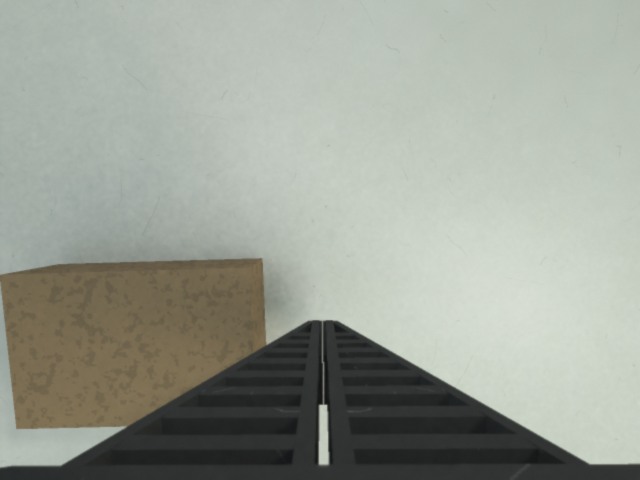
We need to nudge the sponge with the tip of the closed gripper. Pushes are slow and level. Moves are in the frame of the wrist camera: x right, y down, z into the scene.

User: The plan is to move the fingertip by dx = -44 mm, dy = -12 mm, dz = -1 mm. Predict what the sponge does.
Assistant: It slides, and turns counterclockwise by about 5° (seen from above).

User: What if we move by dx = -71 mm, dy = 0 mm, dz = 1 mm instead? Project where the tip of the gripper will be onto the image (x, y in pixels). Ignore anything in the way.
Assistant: (149, 338)

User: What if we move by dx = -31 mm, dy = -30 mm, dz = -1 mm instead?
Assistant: (245, 265)

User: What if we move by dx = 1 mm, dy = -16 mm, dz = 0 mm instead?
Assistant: (325, 300)

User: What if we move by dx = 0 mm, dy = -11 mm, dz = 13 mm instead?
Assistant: (322, 305)
